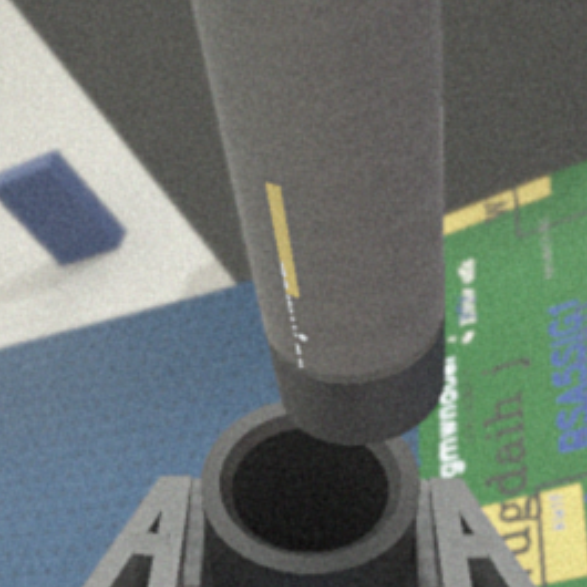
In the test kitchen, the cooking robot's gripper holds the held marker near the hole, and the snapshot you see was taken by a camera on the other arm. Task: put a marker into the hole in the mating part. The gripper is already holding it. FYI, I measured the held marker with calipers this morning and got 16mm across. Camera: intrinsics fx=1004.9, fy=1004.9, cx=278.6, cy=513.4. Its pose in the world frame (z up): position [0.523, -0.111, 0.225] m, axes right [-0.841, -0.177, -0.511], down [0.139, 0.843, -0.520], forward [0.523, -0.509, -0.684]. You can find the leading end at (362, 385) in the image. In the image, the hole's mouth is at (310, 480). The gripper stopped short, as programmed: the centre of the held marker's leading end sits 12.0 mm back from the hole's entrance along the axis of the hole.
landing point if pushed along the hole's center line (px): (356, 463)
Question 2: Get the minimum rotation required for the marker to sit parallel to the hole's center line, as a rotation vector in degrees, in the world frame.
[3, -7, 1]
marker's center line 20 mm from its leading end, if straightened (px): (374, 214)
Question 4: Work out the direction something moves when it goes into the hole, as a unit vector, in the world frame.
[0.49, 0.08, -0.87]
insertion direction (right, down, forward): [0.02, 0.58, 0.81]
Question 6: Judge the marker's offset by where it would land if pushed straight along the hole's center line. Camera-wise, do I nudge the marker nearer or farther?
nearer
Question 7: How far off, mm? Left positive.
-4.9 mm
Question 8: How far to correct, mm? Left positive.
4.9 mm
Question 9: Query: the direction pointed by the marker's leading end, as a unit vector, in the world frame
[0.38, 0.03, -0.92]
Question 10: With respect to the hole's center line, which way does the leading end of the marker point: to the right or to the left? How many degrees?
right, 7.1°
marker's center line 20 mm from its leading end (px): (342, 221)
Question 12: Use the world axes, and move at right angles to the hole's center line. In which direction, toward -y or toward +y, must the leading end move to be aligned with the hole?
+y
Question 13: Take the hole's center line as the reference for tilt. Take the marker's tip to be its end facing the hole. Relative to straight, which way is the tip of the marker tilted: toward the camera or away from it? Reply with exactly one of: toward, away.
away
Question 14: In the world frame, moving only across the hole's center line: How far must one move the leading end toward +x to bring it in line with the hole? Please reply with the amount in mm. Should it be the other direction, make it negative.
+3.8
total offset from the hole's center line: 5.5 mm
